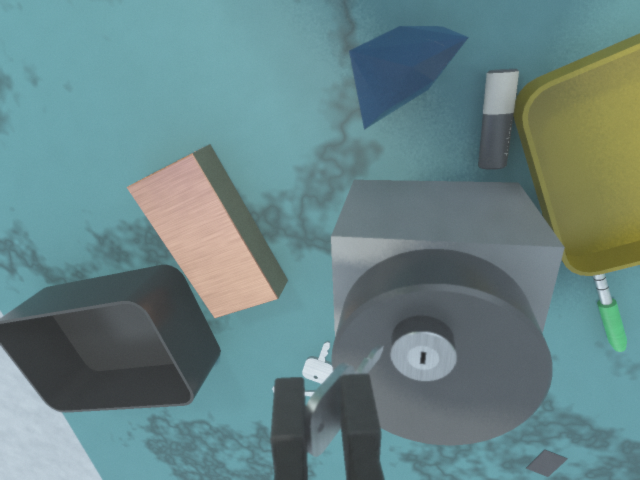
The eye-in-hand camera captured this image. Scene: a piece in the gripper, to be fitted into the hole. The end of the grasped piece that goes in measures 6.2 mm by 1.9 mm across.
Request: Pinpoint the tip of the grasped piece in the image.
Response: (380, 347)
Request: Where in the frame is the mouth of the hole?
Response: (423, 357)
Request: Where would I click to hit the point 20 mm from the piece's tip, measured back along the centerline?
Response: (353, 380)
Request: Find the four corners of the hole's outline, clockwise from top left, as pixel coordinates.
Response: (420, 351), (426, 351), (425, 364), (419, 363)
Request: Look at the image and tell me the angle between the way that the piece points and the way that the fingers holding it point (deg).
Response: 38
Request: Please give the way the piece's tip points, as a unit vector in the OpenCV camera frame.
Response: [0.58, -0.39, 0.71]
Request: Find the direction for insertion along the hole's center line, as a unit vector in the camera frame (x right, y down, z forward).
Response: [0.20, -0.45, 0.87]
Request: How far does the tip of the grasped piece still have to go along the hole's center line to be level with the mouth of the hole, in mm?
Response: 4.3 mm
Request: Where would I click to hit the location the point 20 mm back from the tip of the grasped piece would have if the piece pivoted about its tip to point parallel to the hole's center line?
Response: (376, 387)
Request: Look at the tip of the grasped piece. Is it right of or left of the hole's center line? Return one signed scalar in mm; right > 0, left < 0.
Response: -16.0
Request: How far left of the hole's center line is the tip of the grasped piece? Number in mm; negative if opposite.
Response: 16.0
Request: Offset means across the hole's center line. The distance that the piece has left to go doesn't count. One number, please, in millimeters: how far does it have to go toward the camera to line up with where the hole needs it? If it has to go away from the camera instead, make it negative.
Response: -7.5 mm
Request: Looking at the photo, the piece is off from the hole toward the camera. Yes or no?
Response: Yes
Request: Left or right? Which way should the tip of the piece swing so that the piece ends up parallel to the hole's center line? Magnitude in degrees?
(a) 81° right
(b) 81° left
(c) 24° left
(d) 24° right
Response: c
